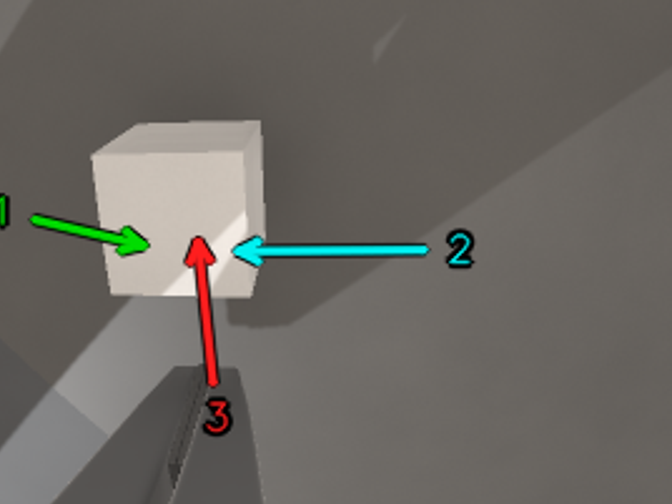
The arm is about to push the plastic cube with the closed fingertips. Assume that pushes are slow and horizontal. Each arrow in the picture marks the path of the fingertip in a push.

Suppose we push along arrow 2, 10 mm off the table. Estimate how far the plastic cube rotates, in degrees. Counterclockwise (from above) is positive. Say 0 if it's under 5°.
-33
